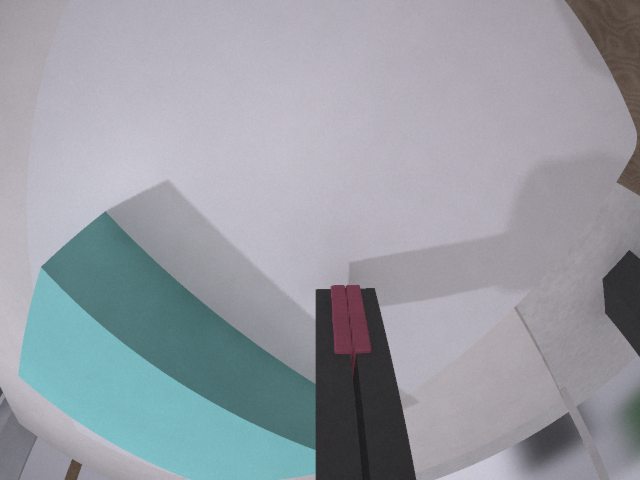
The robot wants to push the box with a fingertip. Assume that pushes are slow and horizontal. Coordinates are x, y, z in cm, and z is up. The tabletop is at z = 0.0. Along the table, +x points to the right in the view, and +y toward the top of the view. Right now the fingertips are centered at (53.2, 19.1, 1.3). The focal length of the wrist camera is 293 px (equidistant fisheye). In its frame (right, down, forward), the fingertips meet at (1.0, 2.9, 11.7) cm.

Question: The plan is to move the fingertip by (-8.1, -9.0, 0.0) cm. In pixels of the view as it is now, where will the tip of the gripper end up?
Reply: (210, 403)

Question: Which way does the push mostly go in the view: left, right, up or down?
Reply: left

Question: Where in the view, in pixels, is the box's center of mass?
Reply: (161, 408)

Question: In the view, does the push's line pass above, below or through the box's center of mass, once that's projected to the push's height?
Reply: Below it

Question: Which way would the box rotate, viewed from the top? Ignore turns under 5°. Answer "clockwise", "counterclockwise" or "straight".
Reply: clockwise
